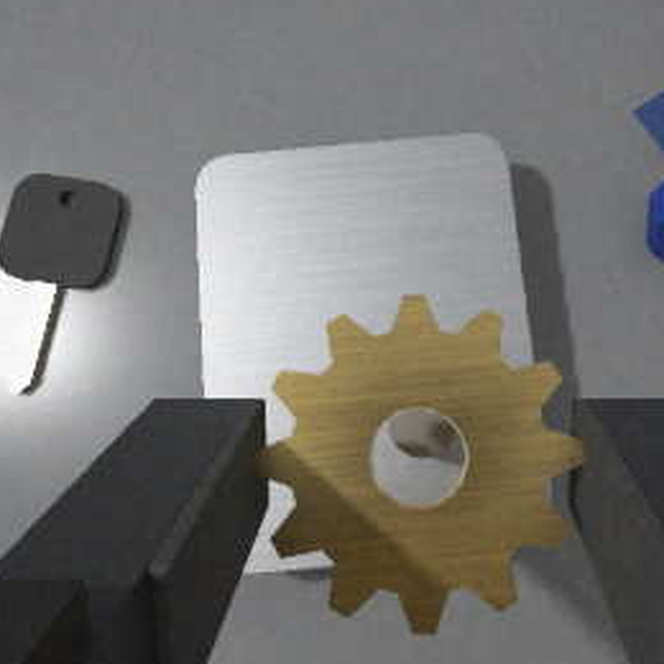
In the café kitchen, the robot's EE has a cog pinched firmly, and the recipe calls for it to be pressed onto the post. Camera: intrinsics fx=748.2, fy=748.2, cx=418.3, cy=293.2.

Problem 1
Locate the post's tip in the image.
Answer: [422, 422]
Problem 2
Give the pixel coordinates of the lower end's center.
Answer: [418, 456]
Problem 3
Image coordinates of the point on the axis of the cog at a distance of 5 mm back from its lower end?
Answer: [418, 457]
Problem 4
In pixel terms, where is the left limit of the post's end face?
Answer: [387, 422]
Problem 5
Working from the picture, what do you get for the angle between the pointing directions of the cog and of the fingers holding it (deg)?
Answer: 24
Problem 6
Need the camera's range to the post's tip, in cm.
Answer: 12.4 cm
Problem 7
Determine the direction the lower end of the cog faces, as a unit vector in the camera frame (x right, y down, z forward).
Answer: [0.00, 0.20, 0.98]
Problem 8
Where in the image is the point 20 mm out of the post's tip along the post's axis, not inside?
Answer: [423, 418]
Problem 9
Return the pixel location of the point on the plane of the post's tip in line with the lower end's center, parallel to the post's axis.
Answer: [418, 453]
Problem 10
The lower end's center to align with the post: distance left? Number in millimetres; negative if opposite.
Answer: -0.6
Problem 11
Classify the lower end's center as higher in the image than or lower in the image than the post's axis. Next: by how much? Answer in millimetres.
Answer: 4.9 mm lower
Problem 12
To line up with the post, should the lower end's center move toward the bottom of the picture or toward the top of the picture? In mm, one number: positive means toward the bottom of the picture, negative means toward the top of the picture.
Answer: -4.9
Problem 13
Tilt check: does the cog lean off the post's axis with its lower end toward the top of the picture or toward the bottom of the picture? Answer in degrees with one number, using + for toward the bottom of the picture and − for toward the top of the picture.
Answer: 0
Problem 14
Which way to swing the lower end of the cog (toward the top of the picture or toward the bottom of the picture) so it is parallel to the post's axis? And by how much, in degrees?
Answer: 0 degrees
